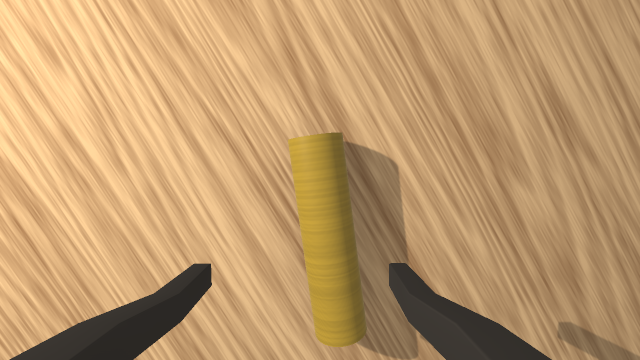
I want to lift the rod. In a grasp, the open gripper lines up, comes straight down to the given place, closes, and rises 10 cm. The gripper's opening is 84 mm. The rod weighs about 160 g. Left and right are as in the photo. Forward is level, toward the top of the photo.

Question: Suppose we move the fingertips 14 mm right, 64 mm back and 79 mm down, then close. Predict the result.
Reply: It's held firmly, and lifts cleanly.

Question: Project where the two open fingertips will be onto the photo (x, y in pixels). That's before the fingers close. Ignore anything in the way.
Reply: (271, 310) and (379, 310)

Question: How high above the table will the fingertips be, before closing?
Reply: 12 mm
